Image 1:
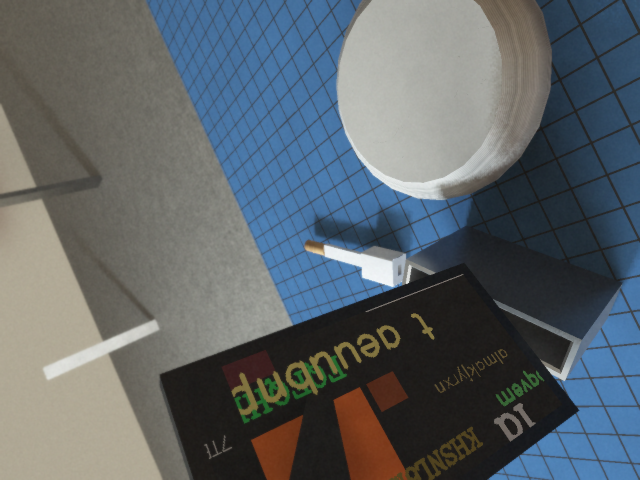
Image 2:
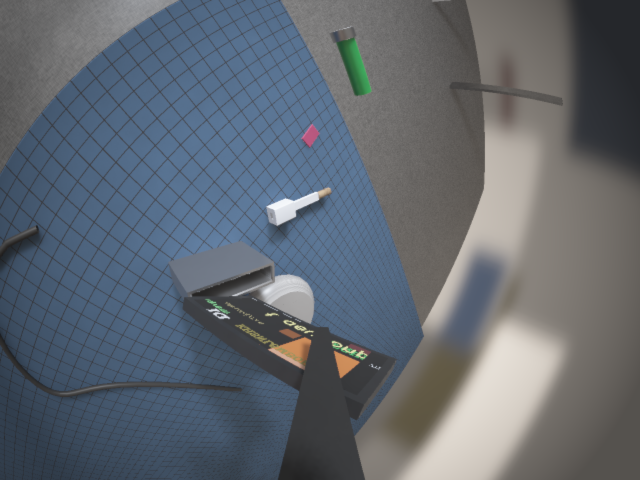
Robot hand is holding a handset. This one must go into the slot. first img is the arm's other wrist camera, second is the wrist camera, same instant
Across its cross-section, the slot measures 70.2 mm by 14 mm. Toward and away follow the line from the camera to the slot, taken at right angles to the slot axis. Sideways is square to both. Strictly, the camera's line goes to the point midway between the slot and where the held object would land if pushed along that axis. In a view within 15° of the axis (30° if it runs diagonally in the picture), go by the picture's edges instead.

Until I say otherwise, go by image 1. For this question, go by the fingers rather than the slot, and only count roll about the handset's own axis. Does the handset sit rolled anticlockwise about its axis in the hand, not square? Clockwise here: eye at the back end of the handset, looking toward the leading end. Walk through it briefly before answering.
Across its leading end, its midline runs from (459, 268) to (571, 414)
Square in the fingers, that would run from (446, 296) to (596, 386)
So it's rolled about 30° clockwise
So: No
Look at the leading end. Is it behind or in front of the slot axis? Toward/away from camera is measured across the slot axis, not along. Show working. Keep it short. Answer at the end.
Image 1: leading end at (510, 334), slot at (477, 313)
Image 2: leading end at (220, 301), slot at (234, 287)
Let g be the gap along the axis, d the offset away from image 1's camera, and s the offset downward in image 1
s ≈ 14.2 mm
In image 1 it looks -3.6 mm out along the axis: 0.61 g + 0.79 d - 0.05 s = -3.6
In image 2 it looks -0.8 mm out along the axis: 0.64 g - 0.44 d - 0.63 s = -0.8
Solving: g = 6.7 mm, d = -8.8 mm
So: In front
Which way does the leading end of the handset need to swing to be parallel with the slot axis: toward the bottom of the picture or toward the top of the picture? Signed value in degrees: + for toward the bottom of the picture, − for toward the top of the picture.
-11
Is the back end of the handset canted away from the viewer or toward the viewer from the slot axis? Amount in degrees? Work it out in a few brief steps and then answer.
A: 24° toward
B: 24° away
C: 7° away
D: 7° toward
If it were straight, the handset would be seen about 37° from end-on
It's seen about 44° from end-on
Its back end leans 44 - 37 = 7° away from the viewer, so its leading end points toward the viewer
So: C
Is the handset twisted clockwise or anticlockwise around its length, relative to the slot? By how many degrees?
Clockwise, 27°
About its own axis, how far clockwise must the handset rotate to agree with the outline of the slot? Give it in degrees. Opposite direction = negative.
-27
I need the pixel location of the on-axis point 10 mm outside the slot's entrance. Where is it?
(465, 323)
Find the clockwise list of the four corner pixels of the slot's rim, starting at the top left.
(410, 267), (570, 342), (558, 370), (406, 292)
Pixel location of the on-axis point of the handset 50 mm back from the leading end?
(414, 384)
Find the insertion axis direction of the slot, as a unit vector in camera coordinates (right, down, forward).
[0.71, -0.29, 0.64]
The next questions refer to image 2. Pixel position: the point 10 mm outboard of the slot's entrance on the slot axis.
(241, 293)
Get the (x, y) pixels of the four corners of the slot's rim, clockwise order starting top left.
(191, 295), (271, 266), (271, 280), (195, 310)
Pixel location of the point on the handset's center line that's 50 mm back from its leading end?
(270, 331)
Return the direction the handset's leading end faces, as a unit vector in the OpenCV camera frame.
[-0.85, -0.23, 0.48]
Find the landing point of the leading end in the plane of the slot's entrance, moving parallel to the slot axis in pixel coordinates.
(216, 297)
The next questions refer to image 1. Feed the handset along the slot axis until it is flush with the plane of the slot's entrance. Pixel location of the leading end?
(517, 327)
